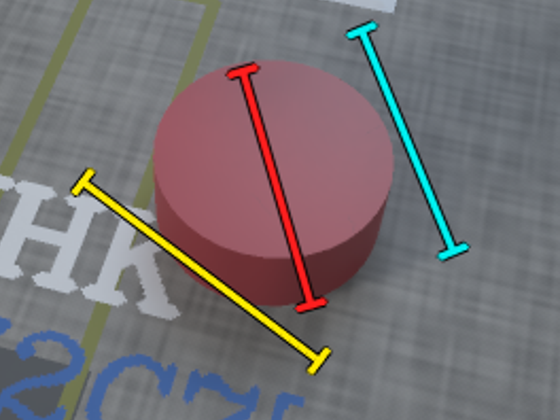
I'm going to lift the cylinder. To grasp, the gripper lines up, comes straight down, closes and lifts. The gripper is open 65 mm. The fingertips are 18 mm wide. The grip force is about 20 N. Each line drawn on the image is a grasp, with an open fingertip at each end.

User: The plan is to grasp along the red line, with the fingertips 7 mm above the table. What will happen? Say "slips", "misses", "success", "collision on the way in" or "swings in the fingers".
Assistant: success
